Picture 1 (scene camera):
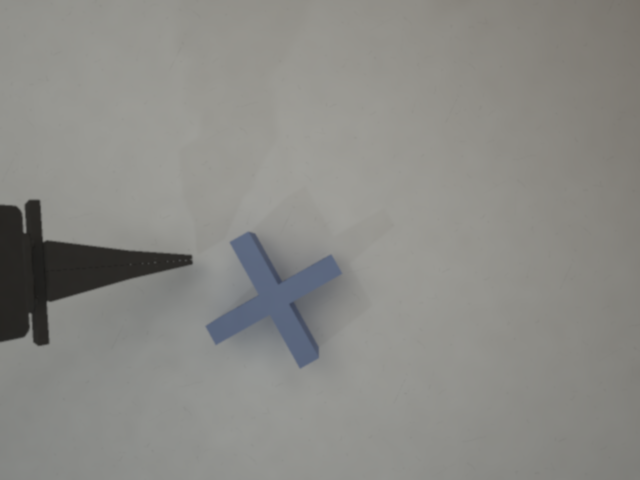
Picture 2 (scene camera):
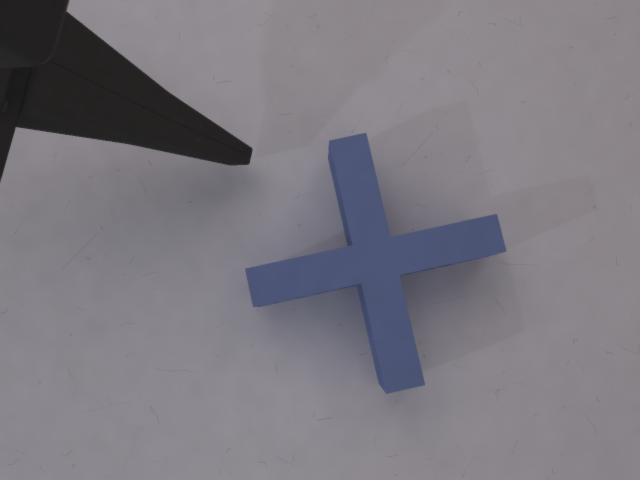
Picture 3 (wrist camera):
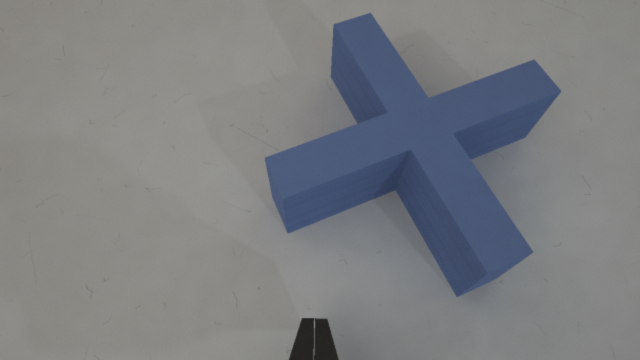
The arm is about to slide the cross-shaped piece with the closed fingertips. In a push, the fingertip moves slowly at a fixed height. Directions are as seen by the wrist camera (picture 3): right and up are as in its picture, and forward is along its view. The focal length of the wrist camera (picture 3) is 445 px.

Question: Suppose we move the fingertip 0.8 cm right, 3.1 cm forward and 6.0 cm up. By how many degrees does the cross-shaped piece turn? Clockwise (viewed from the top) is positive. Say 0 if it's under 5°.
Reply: 23

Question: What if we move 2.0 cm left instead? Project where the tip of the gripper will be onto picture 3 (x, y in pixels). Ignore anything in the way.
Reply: [249, 334]
